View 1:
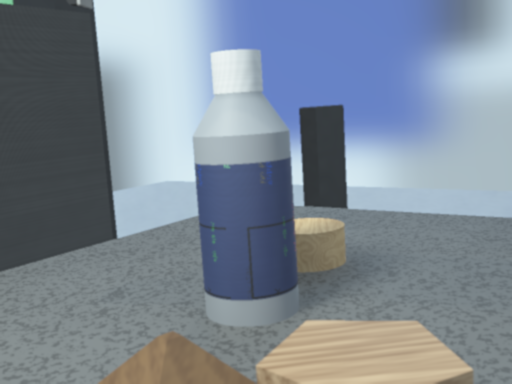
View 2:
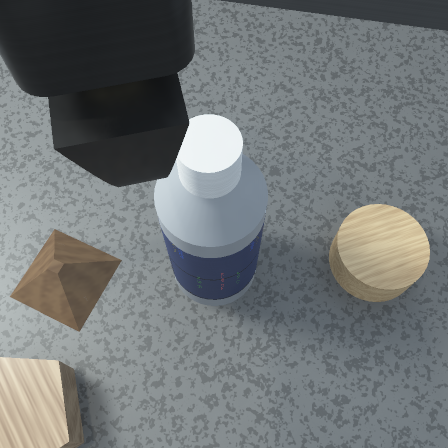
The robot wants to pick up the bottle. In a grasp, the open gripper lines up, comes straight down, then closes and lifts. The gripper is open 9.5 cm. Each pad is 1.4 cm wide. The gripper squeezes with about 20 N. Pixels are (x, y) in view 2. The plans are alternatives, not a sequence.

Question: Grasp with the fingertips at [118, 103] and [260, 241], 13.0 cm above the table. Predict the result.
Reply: It's held firmly, and lifts cleanly.

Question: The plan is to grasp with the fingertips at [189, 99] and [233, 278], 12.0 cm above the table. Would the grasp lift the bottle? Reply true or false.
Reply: true

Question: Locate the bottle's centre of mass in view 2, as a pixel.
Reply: [212, 228]

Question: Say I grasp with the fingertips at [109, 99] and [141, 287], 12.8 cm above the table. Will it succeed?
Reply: No.

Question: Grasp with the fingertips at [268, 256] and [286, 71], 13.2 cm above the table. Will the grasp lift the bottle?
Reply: No.

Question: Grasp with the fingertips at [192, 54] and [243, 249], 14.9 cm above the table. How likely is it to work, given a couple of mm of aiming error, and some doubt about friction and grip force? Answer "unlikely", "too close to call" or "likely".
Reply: too close to call
